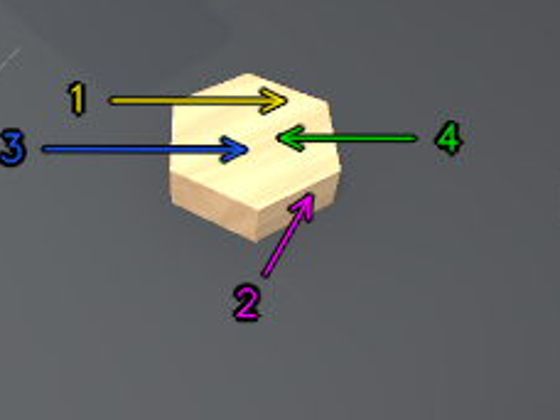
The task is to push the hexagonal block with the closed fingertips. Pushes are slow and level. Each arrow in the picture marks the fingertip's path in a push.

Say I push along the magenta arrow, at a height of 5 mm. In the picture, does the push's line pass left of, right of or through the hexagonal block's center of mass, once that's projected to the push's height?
Right of it

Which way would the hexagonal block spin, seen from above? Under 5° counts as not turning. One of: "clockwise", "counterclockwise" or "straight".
counterclockwise
